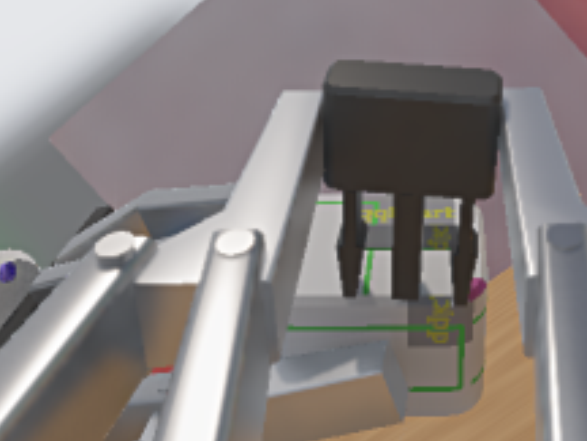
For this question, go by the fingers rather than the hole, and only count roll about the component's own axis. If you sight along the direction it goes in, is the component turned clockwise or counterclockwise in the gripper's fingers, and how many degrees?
Clockwise, 4.0 degrees
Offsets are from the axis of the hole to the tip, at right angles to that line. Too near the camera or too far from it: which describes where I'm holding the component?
Too near the camera.
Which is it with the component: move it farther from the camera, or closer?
Move it farther from the camera, 16 mm.
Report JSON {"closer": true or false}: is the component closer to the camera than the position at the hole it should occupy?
{"closer": true}
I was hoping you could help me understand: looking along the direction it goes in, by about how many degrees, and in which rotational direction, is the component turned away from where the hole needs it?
3.8° clockwise
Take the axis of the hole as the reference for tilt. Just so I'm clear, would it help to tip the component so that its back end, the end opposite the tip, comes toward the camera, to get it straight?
No
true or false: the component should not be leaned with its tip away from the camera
true
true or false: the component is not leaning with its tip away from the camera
false
